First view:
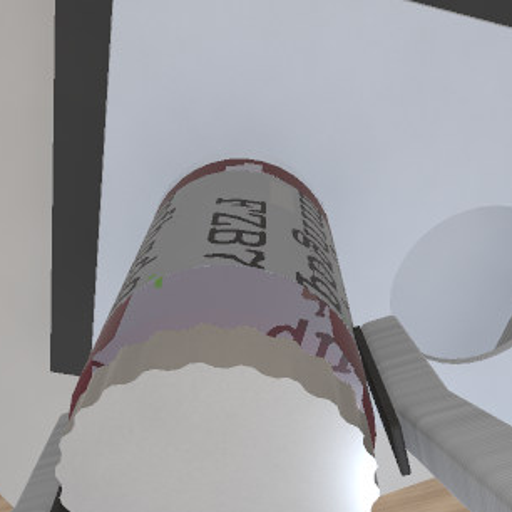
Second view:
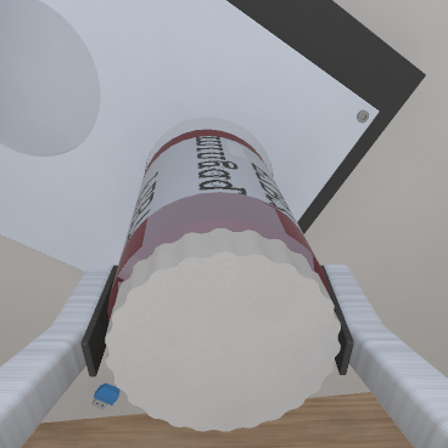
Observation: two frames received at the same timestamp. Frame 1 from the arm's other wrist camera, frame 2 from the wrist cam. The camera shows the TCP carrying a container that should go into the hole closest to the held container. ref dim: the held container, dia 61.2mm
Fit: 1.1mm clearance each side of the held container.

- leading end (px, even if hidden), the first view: (241, 252)
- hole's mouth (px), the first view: (240, 246)
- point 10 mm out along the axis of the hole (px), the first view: (241, 256)
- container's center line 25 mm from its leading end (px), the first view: (237, 284)
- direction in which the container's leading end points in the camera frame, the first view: [0.04, -0.61, 0.79]
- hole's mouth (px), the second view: (209, 185)
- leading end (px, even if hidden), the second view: (207, 195)
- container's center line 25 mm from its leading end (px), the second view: (210, 216)
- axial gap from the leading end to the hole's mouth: 11 mm
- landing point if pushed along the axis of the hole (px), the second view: (208, 187)
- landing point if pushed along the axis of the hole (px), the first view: (240, 241)
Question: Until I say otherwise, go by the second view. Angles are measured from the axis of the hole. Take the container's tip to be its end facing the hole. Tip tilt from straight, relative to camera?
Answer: 1.8° away from the camera.
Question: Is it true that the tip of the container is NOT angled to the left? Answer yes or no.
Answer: no
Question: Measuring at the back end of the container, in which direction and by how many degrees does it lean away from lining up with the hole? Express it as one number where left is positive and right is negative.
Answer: -3.8°
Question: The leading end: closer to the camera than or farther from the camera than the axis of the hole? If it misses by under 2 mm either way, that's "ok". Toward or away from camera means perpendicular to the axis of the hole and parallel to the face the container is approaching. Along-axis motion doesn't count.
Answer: ok
